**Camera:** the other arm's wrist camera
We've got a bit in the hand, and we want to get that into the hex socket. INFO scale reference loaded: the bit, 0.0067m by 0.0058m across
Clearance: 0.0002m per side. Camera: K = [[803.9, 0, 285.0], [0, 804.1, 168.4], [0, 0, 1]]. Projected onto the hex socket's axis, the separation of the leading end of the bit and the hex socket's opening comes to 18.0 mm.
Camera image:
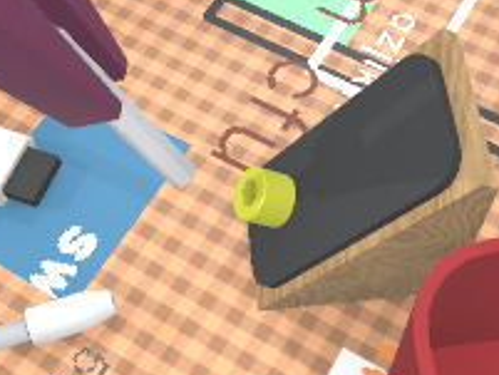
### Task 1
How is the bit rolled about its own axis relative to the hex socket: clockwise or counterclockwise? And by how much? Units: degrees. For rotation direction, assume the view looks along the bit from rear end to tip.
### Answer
Hard to tell from this view: somewhere between 36° clockwise and 2° counterclockwise. I'd look again from closer, or from another side.
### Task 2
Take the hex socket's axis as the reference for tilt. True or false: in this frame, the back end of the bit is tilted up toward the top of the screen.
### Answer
True
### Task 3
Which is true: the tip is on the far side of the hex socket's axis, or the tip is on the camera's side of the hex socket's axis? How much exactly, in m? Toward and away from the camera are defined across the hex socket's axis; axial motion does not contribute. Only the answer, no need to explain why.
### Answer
0.0000 m
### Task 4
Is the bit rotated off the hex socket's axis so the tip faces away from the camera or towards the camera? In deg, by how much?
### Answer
26° away
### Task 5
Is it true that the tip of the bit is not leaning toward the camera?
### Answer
Yes
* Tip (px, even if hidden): [183, 175]
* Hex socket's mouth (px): [248, 193]
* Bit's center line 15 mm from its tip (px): [151, 143]
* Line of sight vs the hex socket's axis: 57°
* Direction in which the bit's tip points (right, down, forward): [0.35, 0.46, 0.82]
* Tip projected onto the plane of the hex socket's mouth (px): [248, 192]
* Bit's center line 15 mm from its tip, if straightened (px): [123, 160]
